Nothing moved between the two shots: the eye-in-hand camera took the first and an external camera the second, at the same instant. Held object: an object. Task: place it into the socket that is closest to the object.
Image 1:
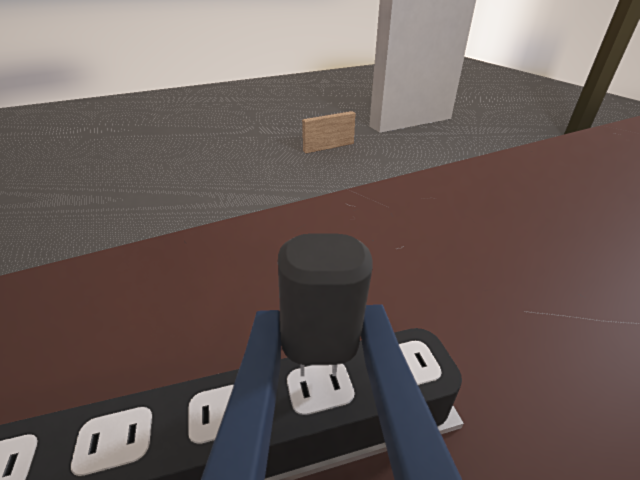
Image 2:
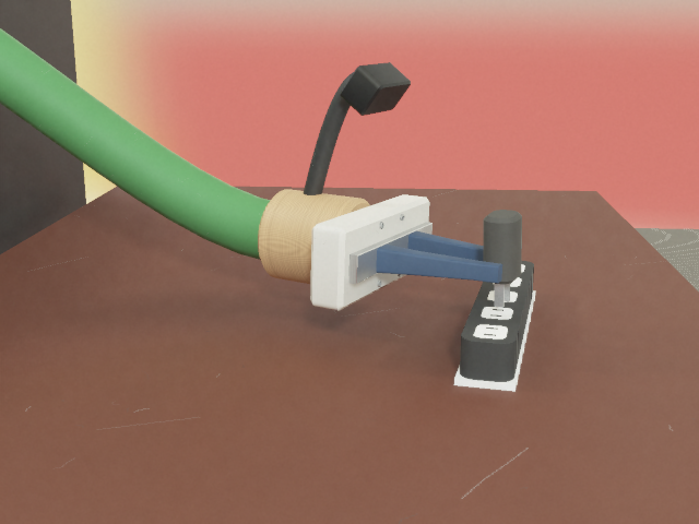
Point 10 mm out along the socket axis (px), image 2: [497, 298]

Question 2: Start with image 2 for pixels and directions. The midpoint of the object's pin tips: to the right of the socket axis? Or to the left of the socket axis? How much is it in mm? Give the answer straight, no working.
3.1 mm right

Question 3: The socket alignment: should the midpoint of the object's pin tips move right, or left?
Left
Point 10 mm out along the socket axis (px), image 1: [320, 371]
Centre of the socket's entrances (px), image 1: [320, 385]
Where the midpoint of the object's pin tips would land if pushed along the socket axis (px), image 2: [501, 313]
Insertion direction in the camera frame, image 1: [0.00, 0.80, 0.60]

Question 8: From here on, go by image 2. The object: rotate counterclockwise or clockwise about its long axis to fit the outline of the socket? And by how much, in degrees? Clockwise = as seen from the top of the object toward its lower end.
13.1 degrees counterclockwise

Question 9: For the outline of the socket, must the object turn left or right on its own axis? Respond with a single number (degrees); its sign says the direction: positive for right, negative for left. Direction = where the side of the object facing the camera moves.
13.1

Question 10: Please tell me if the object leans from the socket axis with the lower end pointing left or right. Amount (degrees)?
2.0 degrees right
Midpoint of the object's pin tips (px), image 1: [318, 369]
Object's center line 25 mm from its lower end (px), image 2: [502, 268]
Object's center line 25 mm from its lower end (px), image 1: [320, 331]
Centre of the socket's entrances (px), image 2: [497, 312]
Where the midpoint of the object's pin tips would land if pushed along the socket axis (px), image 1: [318, 378]

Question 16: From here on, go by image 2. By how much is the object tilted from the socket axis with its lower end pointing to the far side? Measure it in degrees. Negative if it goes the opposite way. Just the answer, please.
1.8

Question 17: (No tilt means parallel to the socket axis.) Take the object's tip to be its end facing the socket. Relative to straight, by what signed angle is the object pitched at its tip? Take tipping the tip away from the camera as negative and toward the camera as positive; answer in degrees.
-1.8°
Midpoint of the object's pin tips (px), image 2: [502, 304]

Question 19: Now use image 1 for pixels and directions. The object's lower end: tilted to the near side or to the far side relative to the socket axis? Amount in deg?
1.3 degrees to the far side

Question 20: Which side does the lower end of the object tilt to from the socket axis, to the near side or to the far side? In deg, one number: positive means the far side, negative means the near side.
1.3
